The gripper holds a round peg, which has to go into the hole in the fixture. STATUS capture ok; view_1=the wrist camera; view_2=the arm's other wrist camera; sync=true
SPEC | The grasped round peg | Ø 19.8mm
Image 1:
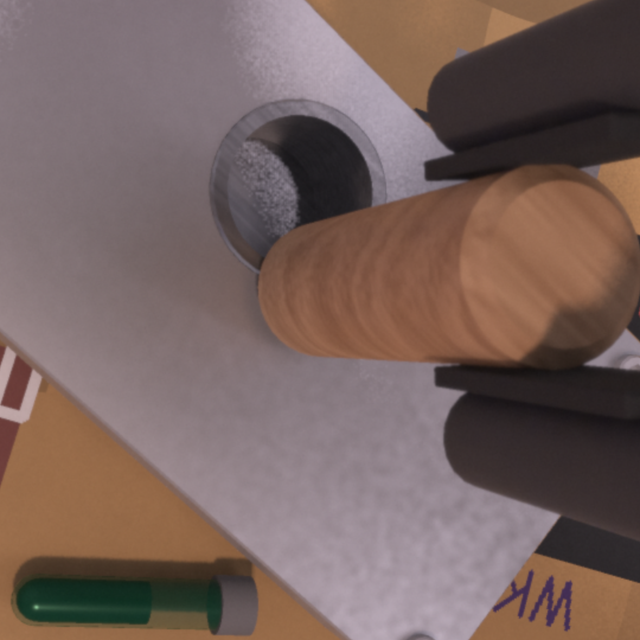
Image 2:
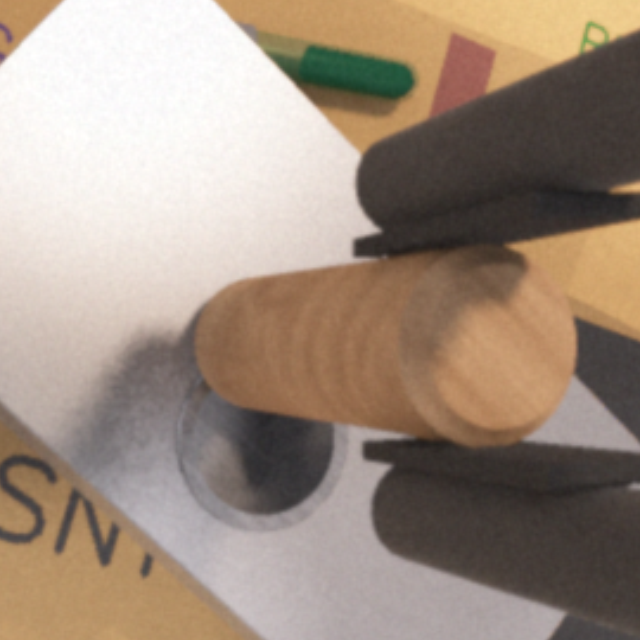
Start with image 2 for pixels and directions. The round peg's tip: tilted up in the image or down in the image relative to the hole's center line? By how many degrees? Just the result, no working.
2° up
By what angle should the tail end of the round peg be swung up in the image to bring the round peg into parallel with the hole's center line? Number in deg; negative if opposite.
2
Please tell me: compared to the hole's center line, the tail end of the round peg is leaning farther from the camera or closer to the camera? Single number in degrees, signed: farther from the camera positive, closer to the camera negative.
0
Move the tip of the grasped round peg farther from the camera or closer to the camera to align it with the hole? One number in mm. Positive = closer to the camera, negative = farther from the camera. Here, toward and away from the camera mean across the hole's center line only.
-2.9
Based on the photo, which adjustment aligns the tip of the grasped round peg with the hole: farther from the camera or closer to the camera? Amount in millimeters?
2.9 mm farther
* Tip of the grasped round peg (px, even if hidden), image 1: (316, 290)
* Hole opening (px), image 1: (301, 191)
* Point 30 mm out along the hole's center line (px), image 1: (386, 169)
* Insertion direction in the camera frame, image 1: [-0.27, 0.04, 0.96]
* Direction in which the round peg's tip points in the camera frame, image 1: [-0.27, 0.07, 0.96]
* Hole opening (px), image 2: (265, 439)
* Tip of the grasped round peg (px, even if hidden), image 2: (252, 342)
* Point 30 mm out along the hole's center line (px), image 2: (355, 453)
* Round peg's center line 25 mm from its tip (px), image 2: (323, 343)
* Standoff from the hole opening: 0.4 mm
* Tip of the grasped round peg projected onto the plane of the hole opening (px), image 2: (251, 342)
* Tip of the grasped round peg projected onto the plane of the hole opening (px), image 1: (315, 290)
